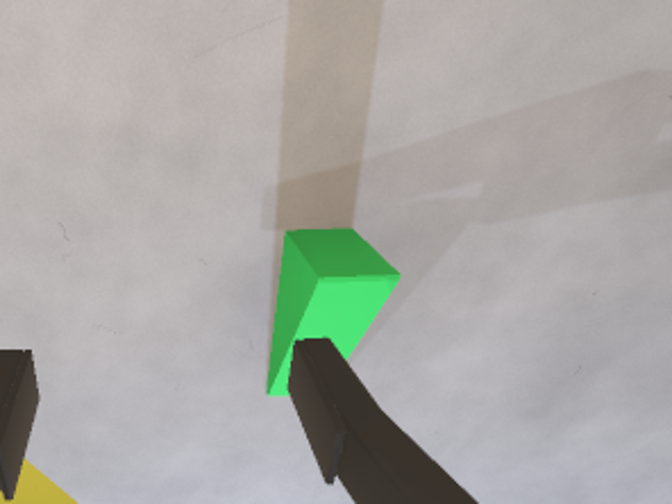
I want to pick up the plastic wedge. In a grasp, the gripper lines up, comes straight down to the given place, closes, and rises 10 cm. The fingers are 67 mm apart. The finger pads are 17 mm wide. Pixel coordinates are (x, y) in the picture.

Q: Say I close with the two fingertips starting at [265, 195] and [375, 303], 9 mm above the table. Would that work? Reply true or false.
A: false
